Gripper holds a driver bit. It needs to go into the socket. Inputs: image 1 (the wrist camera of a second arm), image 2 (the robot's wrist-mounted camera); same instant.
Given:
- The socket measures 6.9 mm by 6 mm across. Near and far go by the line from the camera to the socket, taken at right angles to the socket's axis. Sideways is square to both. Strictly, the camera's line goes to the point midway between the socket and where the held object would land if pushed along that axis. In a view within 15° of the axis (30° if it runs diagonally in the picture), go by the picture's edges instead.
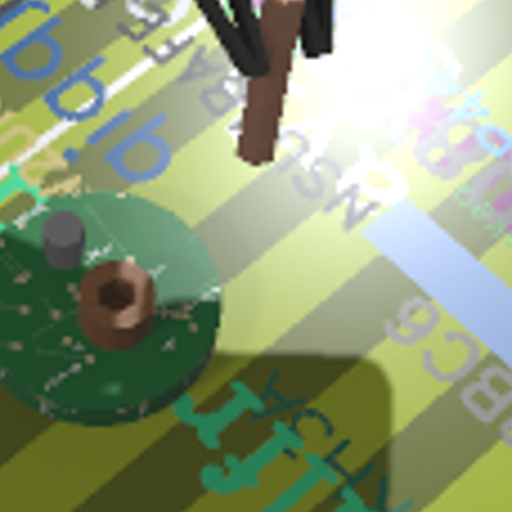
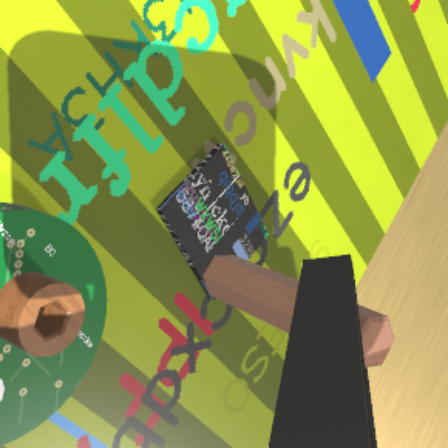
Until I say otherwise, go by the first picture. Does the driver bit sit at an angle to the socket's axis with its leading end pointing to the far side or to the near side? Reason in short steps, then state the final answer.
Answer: If it were straight, the driver bit would be seen about 34° from end-on
It's seen about 46° from end-on
Its tail end leans 46 - 34 = 12° to the far side, so its leading end points to the near side
Final answer: near side

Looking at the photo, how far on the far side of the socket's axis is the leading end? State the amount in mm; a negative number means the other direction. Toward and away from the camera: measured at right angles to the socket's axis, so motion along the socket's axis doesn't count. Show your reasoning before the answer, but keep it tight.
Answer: The first picture: leading end at [255, 153], socket at [117, 293]
The second picture: leading end at [220, 274], socket at [52, 320]
Let g be the gap along the axis, d the offset away from the first picture's camera, and s the offset to the right in the first picture
s ≈ 19.5 mm
In the first picture it looks 22.2 mm out along the axis: 0.48 g + 0.88 d - 0.07 s = 22.2
In the second picture it looks 17.3 mm out along the axis: 0.62 g - 0.67 d - 0.4 s = 17.3
Solving: g = 43.7 mm, d = 3.0 mm
Final answer: 3.0

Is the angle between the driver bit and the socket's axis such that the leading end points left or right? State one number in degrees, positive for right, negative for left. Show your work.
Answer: Leading end at [255, 153]
20 mm back along its center line: [273, 51]
If it were straight, that would be at [270, 72]
The difference has a component of 1.5 px right
At about 7.18 px/mm, that's 1.5 / 7.18 = 0.2 mm
Its tail end leans asin(0.2 / 20) = 1° that way, so its leading end points left
Final answer: -1

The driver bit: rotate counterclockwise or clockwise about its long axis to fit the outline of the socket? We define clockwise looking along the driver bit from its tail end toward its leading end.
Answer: counterclockwise
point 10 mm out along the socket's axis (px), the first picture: [118, 266]
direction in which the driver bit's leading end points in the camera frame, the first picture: [-0.04, 0.59, 0.81]
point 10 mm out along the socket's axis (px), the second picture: [85, 335]
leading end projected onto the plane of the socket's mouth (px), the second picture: [44, 215]
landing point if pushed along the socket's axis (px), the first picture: [228, 291]
